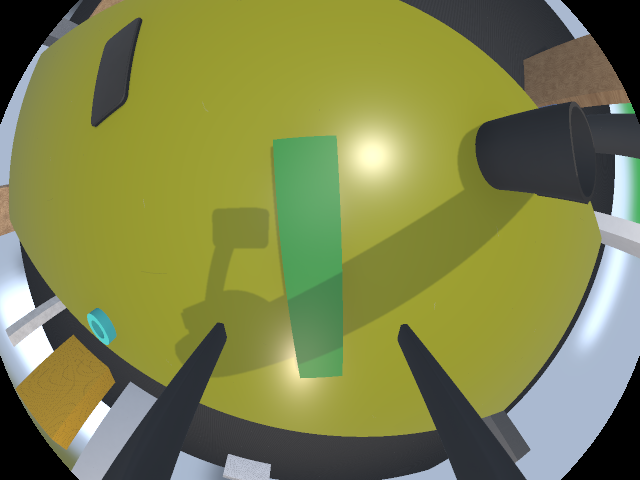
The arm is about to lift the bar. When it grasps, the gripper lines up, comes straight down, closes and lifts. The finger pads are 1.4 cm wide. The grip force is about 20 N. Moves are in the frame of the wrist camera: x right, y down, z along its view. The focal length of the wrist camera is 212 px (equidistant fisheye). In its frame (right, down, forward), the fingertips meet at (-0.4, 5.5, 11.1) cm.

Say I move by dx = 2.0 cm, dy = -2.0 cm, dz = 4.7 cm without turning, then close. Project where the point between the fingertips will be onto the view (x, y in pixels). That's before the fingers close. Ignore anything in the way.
(340, 285)

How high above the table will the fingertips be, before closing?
1.2 cm

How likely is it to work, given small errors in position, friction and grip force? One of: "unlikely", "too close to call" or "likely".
too close to call
